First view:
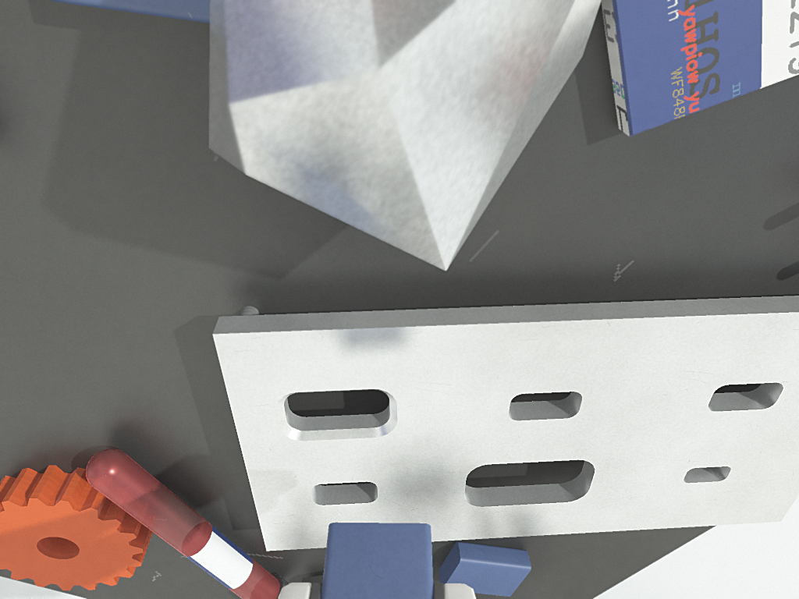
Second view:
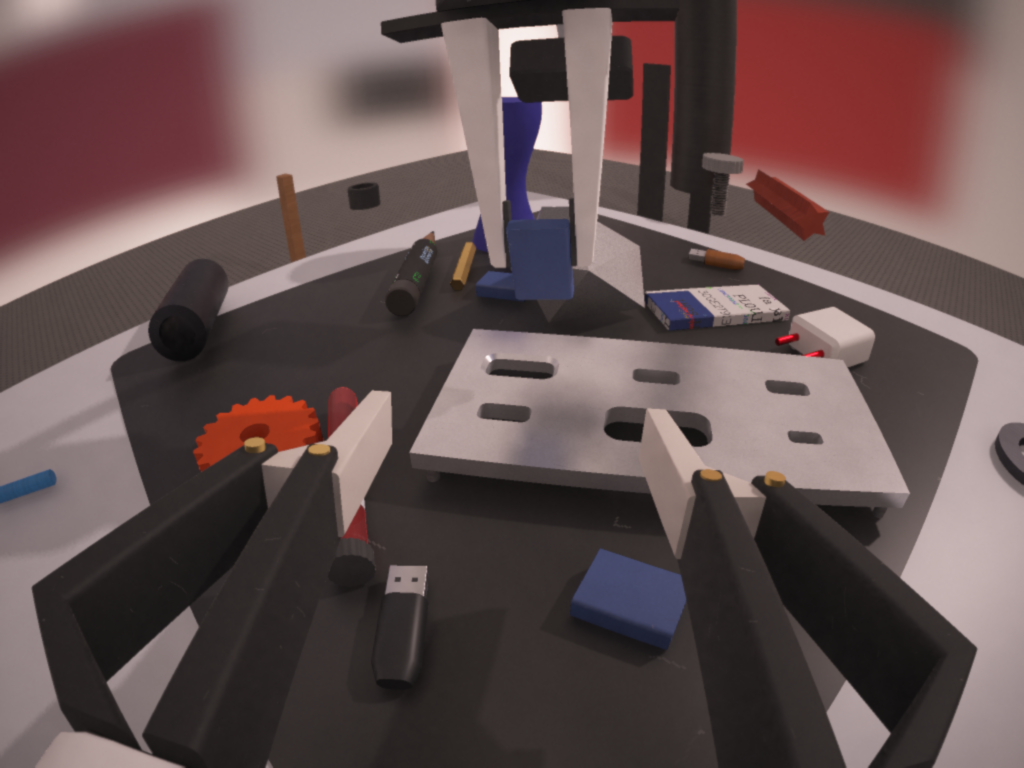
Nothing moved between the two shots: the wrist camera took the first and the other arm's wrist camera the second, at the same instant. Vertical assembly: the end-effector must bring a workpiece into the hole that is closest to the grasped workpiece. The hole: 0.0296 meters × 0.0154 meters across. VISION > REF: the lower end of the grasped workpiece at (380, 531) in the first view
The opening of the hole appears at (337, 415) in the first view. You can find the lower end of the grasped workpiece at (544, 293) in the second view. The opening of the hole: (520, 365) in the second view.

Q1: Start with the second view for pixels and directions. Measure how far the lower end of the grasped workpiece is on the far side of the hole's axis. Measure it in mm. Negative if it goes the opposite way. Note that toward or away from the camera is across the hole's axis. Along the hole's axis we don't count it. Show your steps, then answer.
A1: The second view: leading end at (544, 293), hole at (520, 365)
The first view: leading end at (380, 531), hole at (337, 415)
Let g be the gap along the axis, d the offset away from the second view's camera, and s the offset to the right in the second view
s ≈ 10.6 mm
In the second view it looks 28.7 mm out along the axis: 0.85 g + 0.52 d - 0.01 s = 28.7
In the first view it looks 25.5 mm out along the axis: 0.72 g - 0.67 d - 0.18 s = 25.5
Solving: g = 35.5 mm, d = -2.7 mm
Final answer: -2.7
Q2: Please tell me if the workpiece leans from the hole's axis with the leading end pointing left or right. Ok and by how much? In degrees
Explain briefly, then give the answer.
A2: Leading end at (544, 293)
30 mm back along its center line: (537, 225)
If it were straight, that would be at (544, 221)
The difference has a component of 7.2 px left
At about 2.66 px/mm, that's 7.2 / 2.66 = 2.7 mm
Its rear end leans asin(2.7 / 30) = 5° that way, so its leading end points right
Final answer: Right, 5°
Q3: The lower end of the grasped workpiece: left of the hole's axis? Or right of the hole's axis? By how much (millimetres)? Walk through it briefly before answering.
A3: Leading end at (544, 293), hole at (520, 365)
Gap along the axis ≈ 35.5 mm
Pushed straight in, it lands at (544, 368)
Its miss has a component of 24.4 px right
Scale that way ≈ 2.31 px/mm
Offset = 24.4 / 2.31 = 10.6 mm
Final answer: Right, 10.6 mm
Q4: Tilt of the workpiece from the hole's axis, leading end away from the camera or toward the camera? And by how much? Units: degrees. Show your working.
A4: If it were straight, the workpiece would be seen about 66° from end-on
It's seen about 58° from end-on
Its rear end leans 66 - 58 = 8° toward the camera, so its leading end points away from the camera
Final answer: Away, 8°
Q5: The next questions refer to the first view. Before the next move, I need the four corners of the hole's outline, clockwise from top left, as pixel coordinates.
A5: (280, 398), (389, 393), (390, 432), (287, 437)
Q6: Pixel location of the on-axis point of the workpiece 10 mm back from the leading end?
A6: (378, 577)
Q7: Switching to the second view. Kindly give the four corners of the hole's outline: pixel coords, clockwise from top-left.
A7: (490, 354), (556, 359), (551, 377), (483, 372)
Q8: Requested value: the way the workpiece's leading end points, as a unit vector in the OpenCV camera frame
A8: [0.12, 0.75, 0.65]
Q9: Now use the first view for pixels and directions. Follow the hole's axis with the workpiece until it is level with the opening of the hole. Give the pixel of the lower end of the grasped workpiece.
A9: (376, 416)
